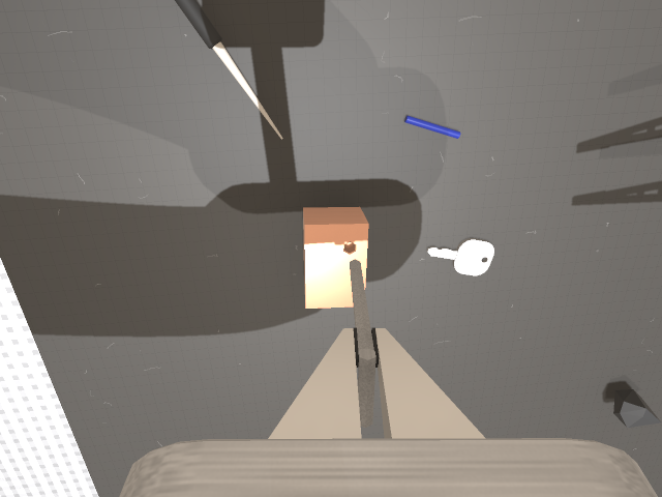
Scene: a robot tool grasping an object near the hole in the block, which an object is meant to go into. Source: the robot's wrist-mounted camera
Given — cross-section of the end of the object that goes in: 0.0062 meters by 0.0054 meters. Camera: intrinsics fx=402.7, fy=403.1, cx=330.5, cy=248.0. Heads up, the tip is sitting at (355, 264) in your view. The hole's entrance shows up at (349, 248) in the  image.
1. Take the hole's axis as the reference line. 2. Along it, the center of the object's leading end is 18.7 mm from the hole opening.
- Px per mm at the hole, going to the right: 1.8
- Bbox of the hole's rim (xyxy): [344, 242, 355, 253]

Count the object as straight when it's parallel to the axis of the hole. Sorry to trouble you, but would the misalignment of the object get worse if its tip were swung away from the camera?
Yes

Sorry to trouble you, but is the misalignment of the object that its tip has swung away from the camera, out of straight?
Yes
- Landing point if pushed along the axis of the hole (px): (350, 249)
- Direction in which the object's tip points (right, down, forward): [0.00, -0.40, 0.92]

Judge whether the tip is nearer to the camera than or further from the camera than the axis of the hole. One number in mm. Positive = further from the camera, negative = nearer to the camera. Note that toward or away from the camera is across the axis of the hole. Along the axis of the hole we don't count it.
+1

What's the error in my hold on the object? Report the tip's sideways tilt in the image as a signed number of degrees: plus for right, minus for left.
4.9°
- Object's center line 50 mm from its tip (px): (361, 319)
